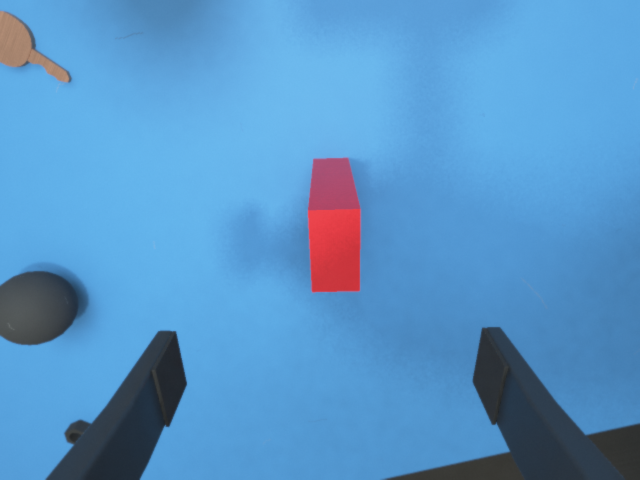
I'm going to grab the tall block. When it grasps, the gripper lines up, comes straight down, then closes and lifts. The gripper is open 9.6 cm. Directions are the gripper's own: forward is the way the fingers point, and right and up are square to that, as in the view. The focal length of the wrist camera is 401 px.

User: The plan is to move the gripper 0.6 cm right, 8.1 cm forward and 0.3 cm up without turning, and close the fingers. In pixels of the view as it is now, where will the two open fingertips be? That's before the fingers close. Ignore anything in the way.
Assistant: [244, 243] and [433, 240]

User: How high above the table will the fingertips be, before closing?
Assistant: 6.7 cm

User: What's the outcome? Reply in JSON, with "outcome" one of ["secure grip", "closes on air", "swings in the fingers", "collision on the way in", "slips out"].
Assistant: {"outcome": "secure grip"}
